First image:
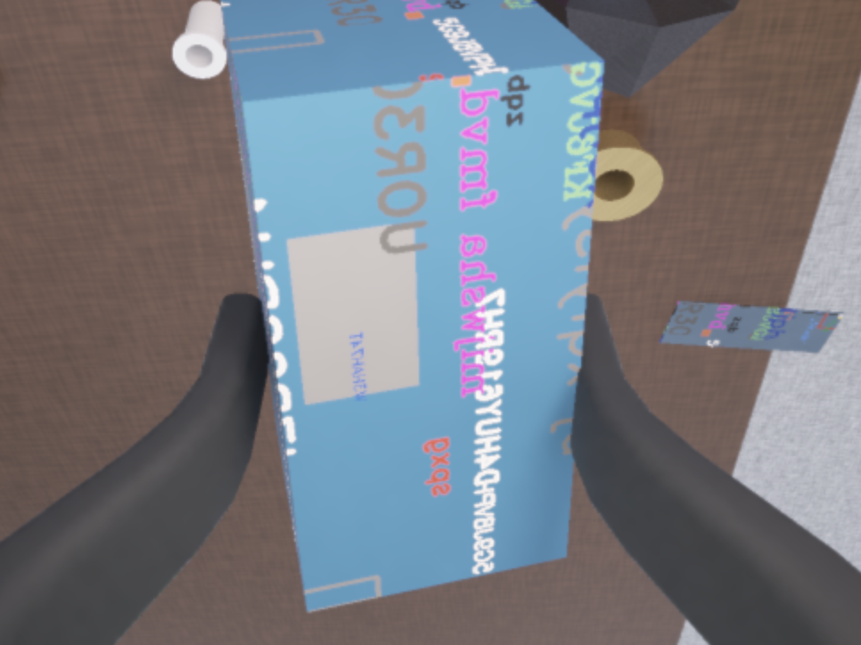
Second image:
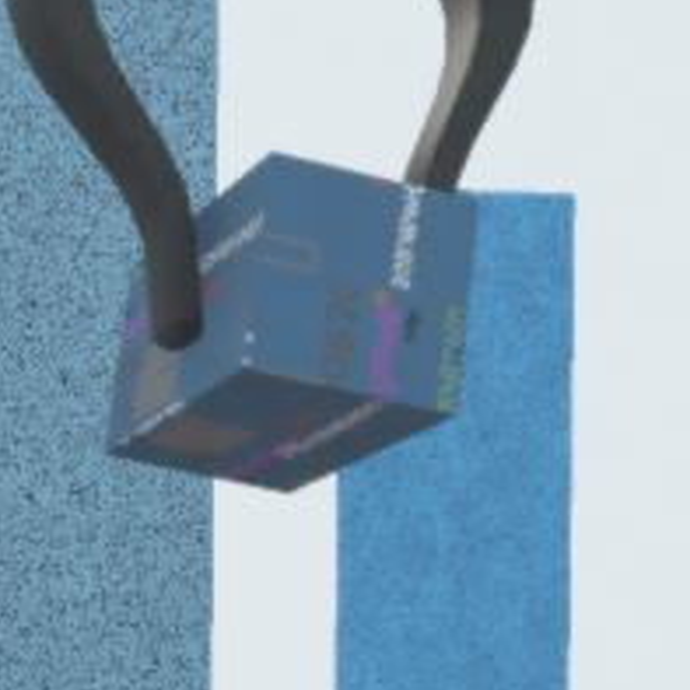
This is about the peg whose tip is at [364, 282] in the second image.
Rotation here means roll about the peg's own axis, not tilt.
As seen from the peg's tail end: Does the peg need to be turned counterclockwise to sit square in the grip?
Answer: No
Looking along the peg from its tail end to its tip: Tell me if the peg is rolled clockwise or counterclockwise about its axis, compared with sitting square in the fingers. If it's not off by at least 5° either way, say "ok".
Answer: Counterclockwise
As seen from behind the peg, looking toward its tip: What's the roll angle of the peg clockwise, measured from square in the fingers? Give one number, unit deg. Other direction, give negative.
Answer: -13
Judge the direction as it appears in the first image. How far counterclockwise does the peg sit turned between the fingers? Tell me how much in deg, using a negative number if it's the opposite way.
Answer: 13
